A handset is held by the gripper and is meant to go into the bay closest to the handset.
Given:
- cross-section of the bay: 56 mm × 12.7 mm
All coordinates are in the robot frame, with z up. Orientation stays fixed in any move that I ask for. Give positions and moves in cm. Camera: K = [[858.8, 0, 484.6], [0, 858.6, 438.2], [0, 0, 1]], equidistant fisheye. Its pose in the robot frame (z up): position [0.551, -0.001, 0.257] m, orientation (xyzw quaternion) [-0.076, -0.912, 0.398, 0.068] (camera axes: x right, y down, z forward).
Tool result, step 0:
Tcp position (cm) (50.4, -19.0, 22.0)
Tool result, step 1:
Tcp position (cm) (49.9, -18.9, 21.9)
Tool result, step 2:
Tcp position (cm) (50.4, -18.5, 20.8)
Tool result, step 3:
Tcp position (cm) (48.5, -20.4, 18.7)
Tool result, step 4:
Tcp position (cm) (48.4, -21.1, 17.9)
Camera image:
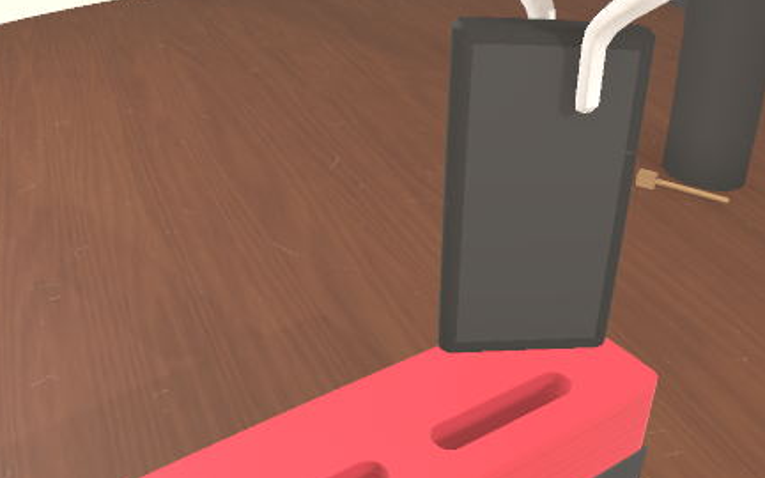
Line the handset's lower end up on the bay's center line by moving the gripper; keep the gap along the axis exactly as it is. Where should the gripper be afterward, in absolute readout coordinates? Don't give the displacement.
(49.0, -20.4, 17.9)
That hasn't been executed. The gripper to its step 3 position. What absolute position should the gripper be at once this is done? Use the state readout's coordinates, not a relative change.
(48.5, -20.4, 18.7)
